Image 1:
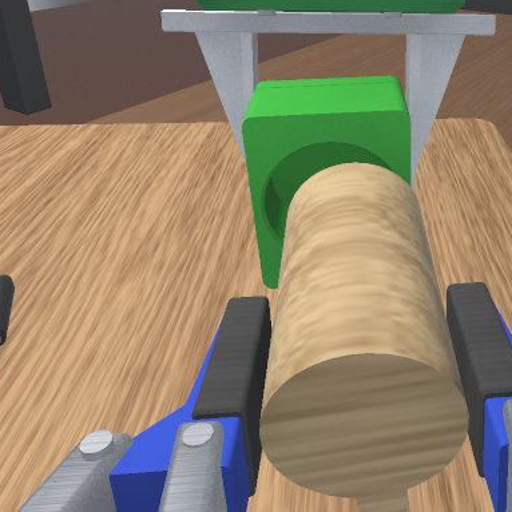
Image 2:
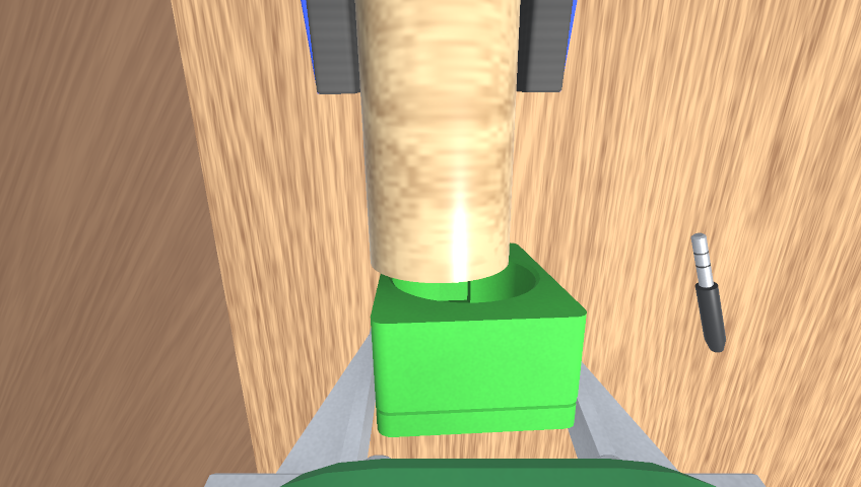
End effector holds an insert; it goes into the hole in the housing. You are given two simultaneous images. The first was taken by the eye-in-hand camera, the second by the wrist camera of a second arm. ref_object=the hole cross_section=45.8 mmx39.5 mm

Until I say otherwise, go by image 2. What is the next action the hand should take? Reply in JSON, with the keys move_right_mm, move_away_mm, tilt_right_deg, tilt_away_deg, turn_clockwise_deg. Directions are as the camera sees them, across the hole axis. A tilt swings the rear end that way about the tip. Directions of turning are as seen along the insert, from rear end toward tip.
{"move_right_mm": 6.7, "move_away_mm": -3.5, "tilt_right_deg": 0, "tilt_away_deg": 0, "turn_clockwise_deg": 7}

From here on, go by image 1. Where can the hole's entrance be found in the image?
(332, 205)

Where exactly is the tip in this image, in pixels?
(354, 221)

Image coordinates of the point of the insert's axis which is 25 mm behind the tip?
(357, 276)

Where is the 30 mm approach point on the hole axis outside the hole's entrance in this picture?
(331, 269)

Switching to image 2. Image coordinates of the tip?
(439, 258)

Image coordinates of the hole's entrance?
(462, 271)

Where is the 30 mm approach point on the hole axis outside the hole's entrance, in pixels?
(464, 162)

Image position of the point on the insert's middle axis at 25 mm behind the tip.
(438, 170)

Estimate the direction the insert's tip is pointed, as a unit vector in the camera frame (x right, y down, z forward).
[0.01, 0.96, 0.27]

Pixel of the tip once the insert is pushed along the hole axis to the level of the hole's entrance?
(439, 267)

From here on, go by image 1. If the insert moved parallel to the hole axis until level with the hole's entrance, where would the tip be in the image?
(354, 216)

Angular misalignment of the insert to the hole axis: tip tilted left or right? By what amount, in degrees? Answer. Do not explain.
0 deg
